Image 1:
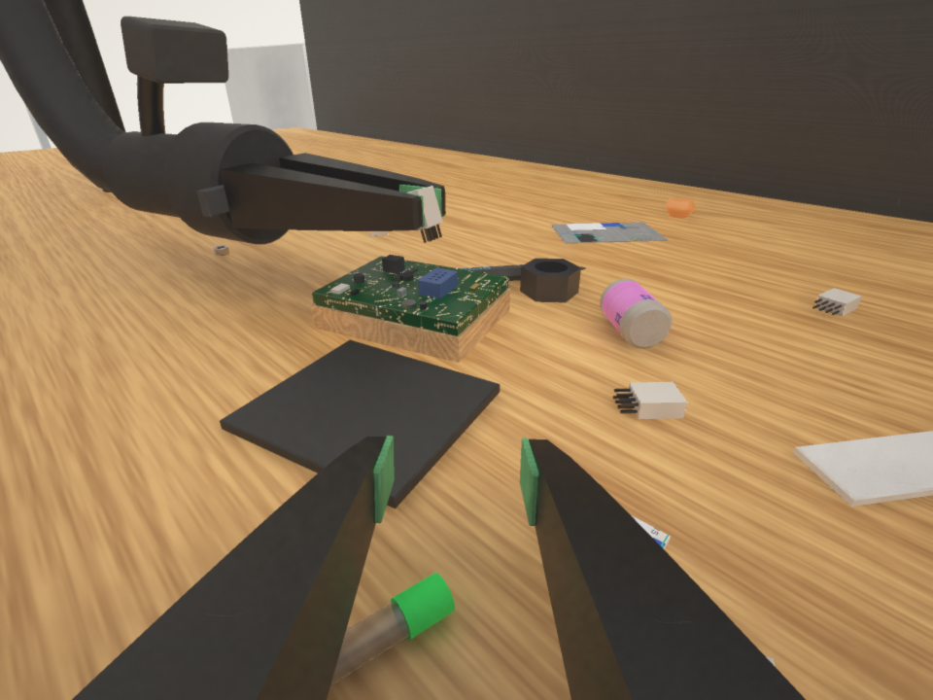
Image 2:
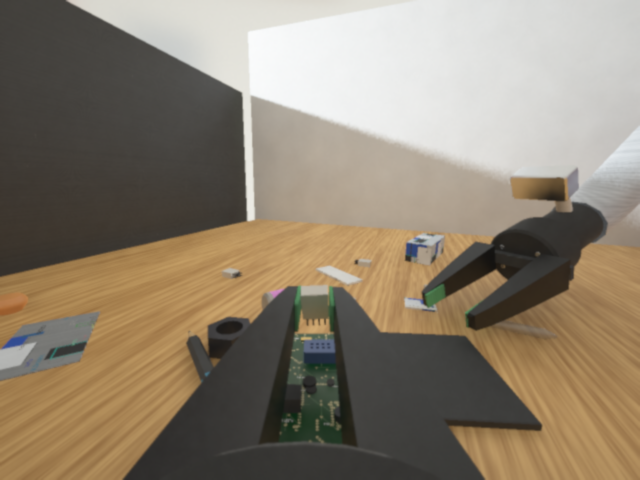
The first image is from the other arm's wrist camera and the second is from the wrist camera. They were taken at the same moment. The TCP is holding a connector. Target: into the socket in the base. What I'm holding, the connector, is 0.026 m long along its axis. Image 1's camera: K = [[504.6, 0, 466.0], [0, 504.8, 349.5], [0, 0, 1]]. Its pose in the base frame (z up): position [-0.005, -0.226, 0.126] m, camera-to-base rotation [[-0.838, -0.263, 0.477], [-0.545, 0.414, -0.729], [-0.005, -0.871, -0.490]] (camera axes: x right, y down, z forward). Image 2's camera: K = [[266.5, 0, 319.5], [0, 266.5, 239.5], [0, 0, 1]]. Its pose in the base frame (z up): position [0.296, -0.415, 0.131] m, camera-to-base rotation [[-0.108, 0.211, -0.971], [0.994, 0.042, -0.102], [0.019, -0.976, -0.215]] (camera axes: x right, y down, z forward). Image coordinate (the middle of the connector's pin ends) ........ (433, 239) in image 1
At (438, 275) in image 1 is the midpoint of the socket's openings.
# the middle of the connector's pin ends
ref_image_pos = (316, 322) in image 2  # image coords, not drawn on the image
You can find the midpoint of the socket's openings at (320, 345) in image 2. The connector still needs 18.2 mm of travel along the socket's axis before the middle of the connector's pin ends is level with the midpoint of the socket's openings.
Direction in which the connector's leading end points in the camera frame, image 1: [0.26, 0.92, 0.29]

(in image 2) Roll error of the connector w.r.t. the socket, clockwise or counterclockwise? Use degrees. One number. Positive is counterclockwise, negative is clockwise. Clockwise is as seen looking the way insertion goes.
-1

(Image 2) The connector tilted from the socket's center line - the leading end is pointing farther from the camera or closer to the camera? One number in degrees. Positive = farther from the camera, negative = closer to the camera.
19
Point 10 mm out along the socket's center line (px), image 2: (320, 331)

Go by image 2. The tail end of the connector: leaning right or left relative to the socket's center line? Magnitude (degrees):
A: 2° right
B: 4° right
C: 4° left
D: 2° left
C

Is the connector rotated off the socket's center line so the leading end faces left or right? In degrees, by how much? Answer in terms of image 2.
4° right

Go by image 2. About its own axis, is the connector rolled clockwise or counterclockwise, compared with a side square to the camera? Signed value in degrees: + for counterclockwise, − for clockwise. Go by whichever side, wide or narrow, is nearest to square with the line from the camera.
-4
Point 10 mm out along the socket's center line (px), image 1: (437, 257)
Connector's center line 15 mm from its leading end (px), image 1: (425, 211)
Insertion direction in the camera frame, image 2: [-0.02, 0.98, 0.21]

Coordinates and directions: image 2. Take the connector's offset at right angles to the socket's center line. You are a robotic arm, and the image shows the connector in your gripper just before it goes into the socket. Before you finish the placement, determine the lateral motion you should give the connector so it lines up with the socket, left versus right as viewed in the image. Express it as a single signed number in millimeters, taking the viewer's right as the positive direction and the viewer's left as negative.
+3 mm

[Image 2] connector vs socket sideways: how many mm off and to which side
3 mm, left
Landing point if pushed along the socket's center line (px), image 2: (316, 349)
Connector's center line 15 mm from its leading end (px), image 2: (315, 304)
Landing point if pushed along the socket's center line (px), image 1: (434, 272)

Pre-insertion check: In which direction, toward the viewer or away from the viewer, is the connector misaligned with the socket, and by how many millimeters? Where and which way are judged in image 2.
Toward the viewer, 4 mm

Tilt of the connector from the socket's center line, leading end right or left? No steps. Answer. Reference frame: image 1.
Right
